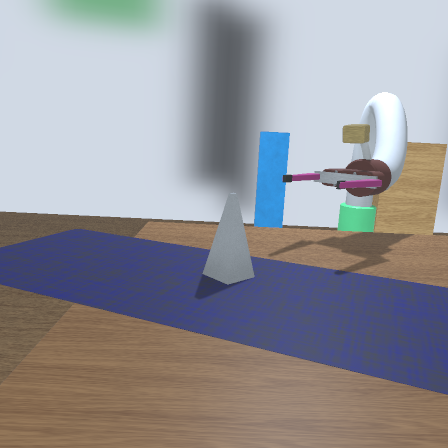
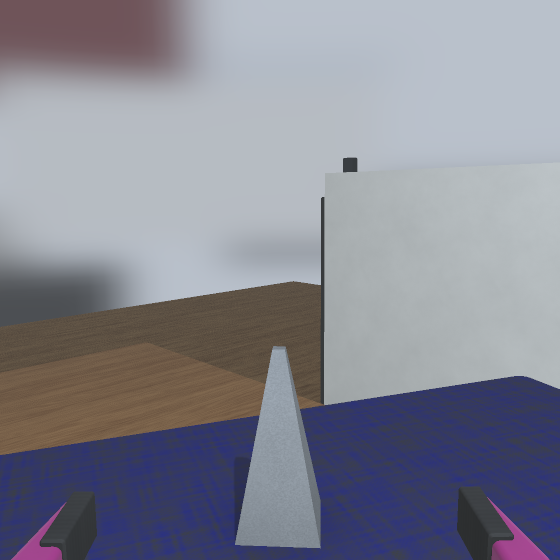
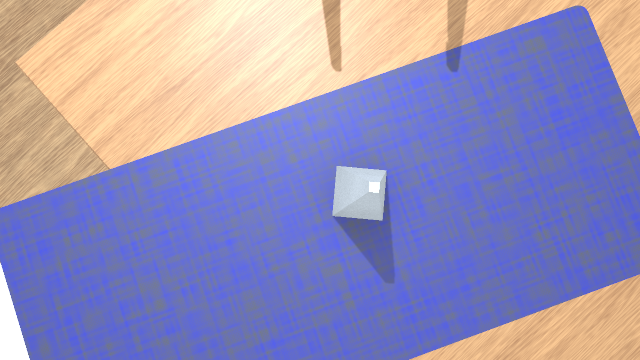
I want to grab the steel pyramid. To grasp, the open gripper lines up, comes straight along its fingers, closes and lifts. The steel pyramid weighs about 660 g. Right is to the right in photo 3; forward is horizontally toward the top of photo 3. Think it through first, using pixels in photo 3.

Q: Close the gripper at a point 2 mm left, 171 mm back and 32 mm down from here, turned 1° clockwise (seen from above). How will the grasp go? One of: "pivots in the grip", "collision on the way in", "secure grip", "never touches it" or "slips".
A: Open fingertips: (312, 185) and (431, 189)
Their height above the table: 79 mm
Way in: clear.
The fingers overlap it by 8 mm from their tips.
Width at the pads: 17 mm
Once gripped, the pads press on it about 10° from head-on.
Weight: about 660 g
Center of mass: (362, 191)
The pads can hold that.
Answer: secure grip
